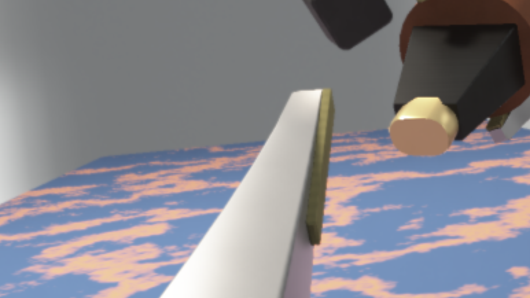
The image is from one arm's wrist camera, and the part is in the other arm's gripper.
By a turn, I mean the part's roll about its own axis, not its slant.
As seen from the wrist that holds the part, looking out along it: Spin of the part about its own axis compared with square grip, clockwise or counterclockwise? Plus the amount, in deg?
counterclockwise, 19°
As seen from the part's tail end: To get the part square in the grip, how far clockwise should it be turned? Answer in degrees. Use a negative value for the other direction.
19
